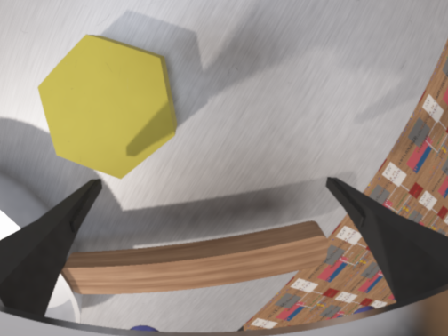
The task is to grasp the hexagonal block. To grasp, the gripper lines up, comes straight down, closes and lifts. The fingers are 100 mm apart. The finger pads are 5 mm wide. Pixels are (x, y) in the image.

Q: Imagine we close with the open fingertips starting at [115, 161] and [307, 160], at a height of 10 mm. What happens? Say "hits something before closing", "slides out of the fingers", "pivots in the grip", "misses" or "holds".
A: hits something before closing
